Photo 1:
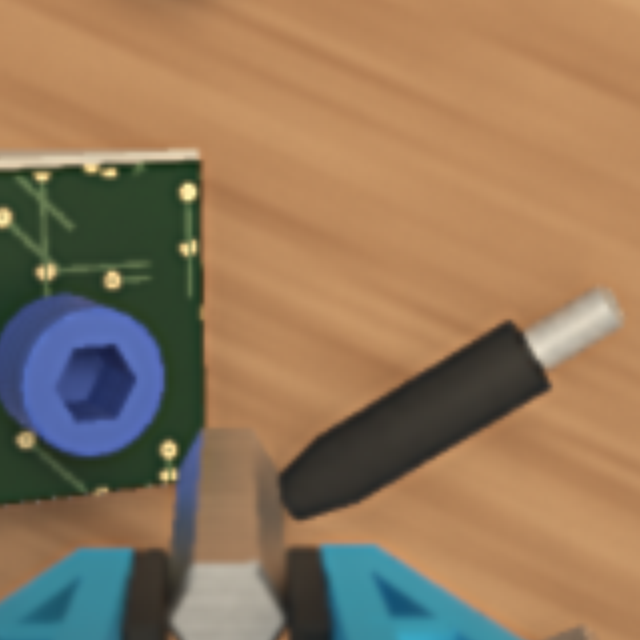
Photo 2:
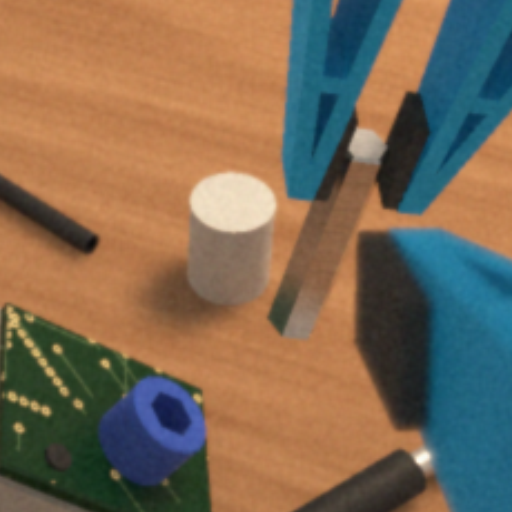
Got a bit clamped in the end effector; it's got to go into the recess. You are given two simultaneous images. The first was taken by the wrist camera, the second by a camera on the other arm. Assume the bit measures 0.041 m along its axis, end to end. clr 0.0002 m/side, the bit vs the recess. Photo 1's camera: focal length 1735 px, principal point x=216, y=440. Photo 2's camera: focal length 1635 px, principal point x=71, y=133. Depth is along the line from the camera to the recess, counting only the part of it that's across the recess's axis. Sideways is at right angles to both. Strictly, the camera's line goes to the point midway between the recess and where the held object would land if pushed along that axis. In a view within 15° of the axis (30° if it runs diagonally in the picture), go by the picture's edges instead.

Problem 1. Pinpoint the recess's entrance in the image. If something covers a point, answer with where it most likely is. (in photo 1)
x=95, y=383
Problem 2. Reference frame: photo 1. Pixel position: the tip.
x=227, y=467
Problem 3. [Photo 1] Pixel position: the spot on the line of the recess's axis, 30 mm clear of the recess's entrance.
x=205, y=442
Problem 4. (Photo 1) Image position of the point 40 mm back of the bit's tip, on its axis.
x=227, y=613
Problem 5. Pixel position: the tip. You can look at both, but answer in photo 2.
x=291, y=323
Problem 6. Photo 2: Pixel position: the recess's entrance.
x=171, y=413
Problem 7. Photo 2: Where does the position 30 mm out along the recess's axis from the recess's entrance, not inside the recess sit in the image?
x=276, y=320
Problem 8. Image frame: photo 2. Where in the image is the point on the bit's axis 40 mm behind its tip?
x=360, y=150
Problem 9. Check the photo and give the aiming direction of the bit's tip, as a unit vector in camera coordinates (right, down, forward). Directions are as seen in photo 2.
[-0.18, 0.74, 0.65]
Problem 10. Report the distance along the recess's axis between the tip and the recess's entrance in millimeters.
32.5 mm
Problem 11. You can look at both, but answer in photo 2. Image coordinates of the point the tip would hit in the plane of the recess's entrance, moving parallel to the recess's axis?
x=177, y=424
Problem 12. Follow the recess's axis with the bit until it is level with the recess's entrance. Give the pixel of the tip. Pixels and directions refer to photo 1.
x=106, y=400
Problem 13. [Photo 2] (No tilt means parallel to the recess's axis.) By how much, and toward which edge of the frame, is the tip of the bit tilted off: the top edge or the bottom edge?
18° toward the bottom edge
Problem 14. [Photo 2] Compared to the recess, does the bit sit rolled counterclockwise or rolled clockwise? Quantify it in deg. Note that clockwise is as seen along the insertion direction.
0°
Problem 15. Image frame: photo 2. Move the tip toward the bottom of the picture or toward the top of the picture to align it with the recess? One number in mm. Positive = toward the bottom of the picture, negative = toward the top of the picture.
-2.1
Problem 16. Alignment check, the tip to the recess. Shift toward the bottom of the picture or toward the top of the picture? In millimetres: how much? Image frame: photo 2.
up, 2.1 mm
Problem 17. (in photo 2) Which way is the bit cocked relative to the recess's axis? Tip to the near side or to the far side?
far side
